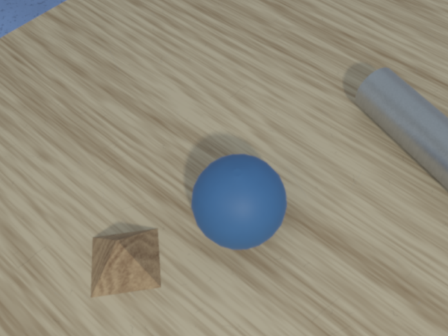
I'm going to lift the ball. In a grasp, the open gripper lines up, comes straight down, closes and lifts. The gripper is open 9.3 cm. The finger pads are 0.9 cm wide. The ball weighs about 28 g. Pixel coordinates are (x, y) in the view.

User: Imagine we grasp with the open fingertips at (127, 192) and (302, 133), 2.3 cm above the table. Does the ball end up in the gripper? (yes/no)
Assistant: no
